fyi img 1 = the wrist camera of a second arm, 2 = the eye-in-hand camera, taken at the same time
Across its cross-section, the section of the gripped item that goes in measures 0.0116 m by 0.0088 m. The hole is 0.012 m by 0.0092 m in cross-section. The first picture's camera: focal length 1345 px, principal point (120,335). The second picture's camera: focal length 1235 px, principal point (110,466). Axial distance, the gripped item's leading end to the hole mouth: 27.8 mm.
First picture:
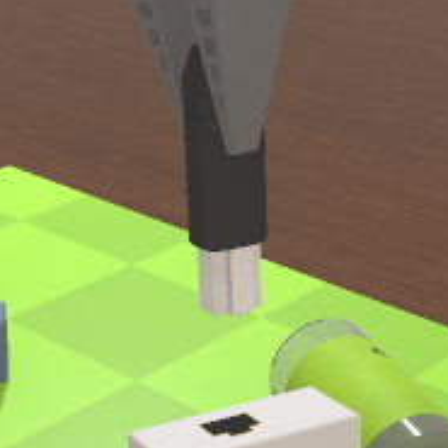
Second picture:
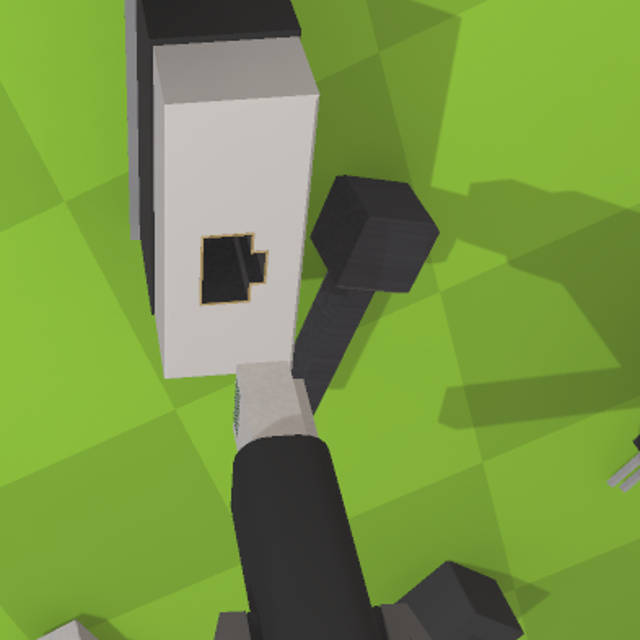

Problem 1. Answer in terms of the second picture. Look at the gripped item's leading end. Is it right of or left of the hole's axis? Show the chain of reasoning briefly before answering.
Leading end at (259,394), hole at (226,270)
Gap along the axis ≈ 27.8 mm
Pushed straight in, it lands at (230,264)
Its miss has a component of 5.2 px right
Scale that way ≈ 6.87 px/mm
Offset = 5.2 / 6.87 = 0.8 mm
So: right

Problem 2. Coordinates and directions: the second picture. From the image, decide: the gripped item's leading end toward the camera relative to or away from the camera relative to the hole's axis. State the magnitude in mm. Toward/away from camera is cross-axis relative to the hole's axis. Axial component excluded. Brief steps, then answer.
The second picture: leading end at (259,394), hole at (226,270)
The first picture: leading end at (230,307), hole at (229,424)
Let g be the gap along the axis, d the offset away from the second picture's camera, and s the offset to the right in the second picture
s ≈ 0.8 mm
In the second picture it looks 16.7 mm out along the axis: 0.62 g + 0.78 d = 16.7
In the first picture it looks 25.3 mm out along the axis: 0.91 g - 0.27 d - 0.31 s = 25.3
Solving: g = 27.9 mm, d = -0.7 mm
So: 0.7 mm toward
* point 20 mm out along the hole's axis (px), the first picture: (226,341)
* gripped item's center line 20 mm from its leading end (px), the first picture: (227,218)
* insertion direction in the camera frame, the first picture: [0.06, 0.93, 0.35]
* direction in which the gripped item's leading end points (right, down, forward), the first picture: [0.06, 0.93, 0.35]
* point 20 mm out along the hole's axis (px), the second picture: (246,360)
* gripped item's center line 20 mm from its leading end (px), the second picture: (285,508)
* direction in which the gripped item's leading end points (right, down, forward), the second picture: [-0.07, -0.72, 0.69]
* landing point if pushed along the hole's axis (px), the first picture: (234,424)
